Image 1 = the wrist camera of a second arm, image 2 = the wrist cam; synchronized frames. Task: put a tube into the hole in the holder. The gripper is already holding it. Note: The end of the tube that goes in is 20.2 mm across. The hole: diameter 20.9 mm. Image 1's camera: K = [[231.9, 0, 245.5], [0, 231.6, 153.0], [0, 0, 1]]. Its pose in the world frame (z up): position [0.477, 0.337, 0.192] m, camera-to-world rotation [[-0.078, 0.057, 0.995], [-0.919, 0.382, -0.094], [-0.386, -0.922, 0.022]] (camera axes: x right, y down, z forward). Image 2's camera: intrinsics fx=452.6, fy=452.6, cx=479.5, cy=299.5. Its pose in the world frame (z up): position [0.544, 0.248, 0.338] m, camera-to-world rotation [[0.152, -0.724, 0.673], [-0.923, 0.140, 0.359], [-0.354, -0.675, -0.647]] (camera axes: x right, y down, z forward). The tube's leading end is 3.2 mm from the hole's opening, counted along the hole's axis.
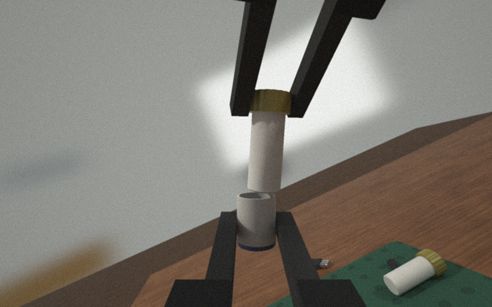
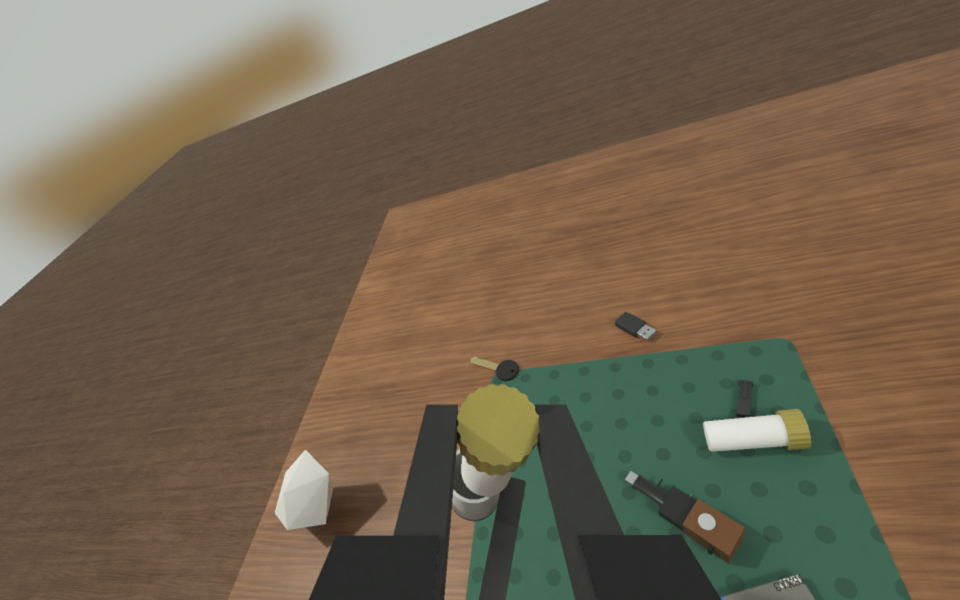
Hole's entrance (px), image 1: (256,195)
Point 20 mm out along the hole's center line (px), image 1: (255,162)
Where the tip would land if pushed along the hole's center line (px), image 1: (263,194)
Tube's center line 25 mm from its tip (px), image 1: (266,149)
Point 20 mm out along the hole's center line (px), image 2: (473,455)
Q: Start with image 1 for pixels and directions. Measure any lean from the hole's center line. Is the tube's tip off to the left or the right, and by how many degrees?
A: The left, 4°
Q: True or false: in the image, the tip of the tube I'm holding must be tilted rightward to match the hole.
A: True
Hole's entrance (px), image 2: (473,473)
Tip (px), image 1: (263,189)
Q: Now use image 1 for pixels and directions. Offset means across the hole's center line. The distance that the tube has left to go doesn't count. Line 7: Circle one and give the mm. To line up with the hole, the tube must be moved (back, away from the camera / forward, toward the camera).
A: Forward, toward the camera, 1.5 mm
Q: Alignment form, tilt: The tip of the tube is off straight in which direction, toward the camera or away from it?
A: The tip is off straight by 4° away from the camera.
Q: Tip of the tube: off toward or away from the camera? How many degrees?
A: Away, 4°
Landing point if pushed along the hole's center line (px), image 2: (485,472)
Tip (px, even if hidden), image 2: (485,470)
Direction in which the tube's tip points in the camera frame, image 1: [-0.06, 0.99, 0.09]
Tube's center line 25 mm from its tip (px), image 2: (490,453)
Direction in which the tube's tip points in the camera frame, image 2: [-0.05, 0.56, 0.83]
